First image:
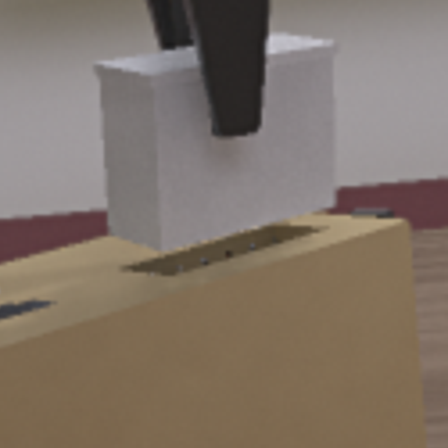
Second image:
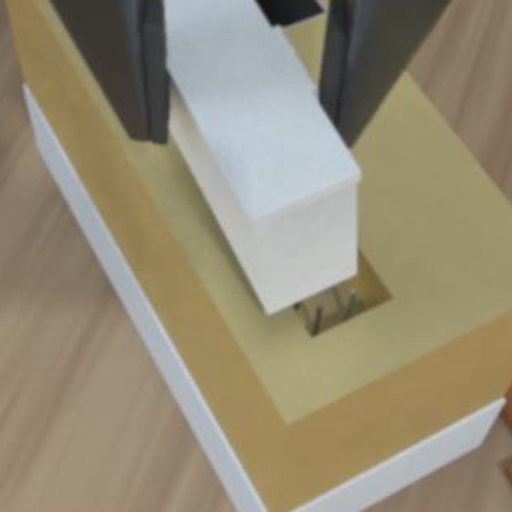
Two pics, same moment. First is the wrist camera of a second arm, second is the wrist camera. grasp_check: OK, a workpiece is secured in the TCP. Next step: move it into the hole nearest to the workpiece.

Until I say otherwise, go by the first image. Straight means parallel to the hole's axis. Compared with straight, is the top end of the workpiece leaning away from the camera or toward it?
Toward
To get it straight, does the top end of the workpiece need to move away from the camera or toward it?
Away
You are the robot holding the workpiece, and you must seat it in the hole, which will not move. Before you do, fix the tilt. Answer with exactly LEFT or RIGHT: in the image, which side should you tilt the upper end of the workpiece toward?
LEFT
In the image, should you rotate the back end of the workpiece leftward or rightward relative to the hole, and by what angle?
Leftward, 4°
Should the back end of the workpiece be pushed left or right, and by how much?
Left, 4°
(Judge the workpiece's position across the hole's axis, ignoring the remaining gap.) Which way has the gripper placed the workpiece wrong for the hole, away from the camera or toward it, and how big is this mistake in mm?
Toward the camera, 5.5 mm.
